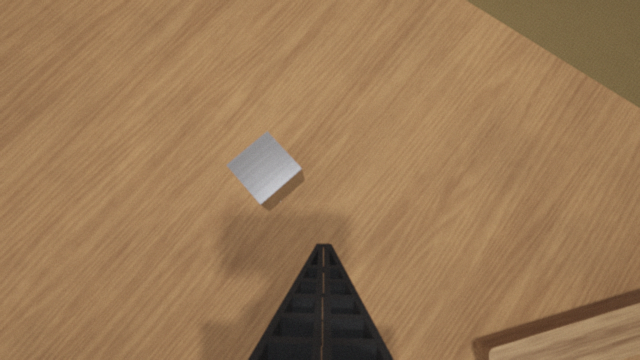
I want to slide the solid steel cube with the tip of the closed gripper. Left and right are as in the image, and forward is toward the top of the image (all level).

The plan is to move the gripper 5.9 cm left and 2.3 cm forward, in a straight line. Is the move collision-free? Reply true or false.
true

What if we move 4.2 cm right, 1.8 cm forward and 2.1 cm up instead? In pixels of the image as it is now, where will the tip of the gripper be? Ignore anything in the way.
[411, 220]

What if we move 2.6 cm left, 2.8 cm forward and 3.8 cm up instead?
[264, 193]
